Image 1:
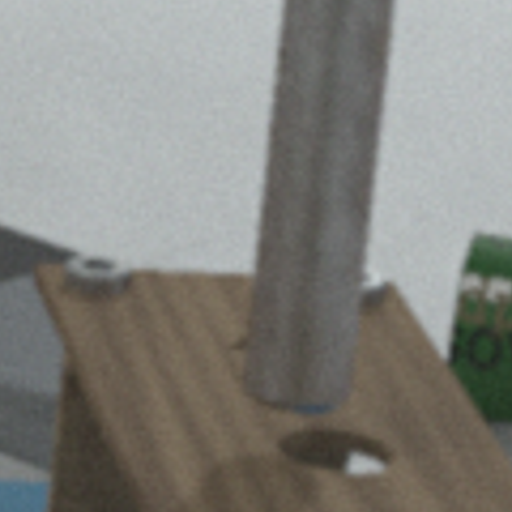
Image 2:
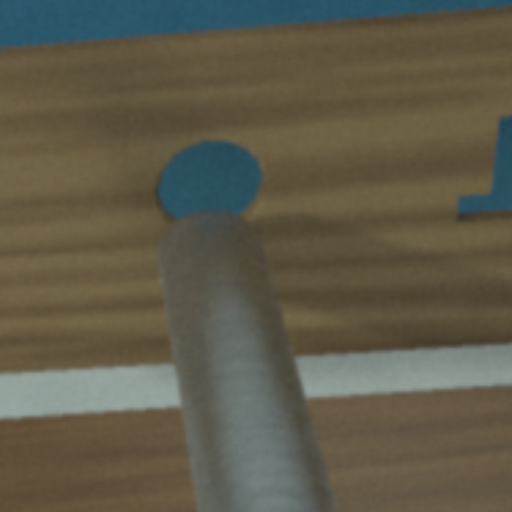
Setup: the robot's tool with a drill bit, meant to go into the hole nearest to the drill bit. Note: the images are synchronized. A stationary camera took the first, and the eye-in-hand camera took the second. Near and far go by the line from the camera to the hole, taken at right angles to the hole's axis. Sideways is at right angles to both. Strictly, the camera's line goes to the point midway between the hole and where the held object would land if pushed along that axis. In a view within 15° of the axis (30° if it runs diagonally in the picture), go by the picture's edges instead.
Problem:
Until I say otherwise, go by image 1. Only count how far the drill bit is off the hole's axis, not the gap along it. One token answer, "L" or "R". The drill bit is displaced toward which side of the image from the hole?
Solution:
L
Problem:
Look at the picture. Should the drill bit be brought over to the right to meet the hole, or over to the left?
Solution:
right
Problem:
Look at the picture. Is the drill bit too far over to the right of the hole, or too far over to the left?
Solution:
left
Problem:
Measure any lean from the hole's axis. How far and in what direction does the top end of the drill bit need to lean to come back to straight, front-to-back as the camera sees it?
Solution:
4° toward the camera
